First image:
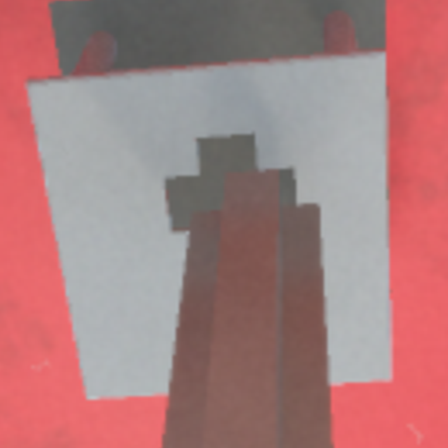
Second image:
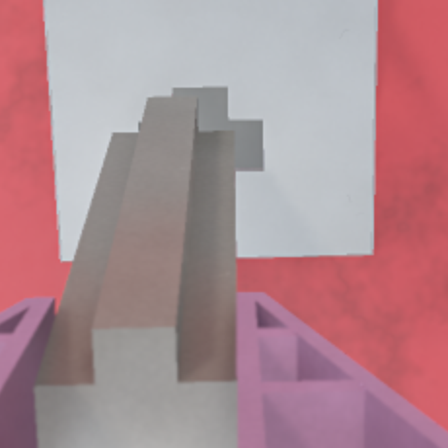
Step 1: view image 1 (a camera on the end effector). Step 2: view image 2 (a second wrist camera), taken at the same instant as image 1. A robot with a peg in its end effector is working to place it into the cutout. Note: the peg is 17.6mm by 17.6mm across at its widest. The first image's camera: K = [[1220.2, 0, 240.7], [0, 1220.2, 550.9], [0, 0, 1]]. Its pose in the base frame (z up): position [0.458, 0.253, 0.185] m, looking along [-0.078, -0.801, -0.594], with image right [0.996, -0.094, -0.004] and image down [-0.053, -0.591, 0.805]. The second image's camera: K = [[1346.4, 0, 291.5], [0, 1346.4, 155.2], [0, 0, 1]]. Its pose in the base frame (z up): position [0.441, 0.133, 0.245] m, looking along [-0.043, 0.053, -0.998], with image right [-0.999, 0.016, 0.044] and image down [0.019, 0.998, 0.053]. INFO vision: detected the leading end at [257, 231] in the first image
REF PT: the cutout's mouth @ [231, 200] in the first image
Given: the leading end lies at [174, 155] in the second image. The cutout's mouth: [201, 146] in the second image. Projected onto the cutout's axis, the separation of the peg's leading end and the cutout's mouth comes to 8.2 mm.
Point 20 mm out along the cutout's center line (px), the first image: [225, 258]
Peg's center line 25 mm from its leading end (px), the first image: [254, 321]
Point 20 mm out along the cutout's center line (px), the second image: [199, 193]
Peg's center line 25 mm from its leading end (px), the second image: [166, 211]
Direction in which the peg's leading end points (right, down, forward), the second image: [-0.04, -0.29, 0.96]
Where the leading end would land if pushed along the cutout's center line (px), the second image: [176, 137]
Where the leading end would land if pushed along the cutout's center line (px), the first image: [258, 209]
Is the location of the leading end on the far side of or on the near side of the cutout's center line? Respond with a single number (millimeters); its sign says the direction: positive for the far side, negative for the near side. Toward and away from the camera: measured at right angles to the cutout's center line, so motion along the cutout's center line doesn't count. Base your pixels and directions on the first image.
0.9
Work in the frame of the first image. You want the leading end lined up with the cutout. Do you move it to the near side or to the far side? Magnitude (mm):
Near side, 0.9 mm
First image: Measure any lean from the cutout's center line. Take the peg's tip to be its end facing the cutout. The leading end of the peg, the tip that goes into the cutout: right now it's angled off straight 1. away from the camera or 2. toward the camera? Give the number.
2
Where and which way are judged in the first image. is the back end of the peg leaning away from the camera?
yes
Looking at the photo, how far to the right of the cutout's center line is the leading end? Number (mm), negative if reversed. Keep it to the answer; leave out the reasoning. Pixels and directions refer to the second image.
-3.9
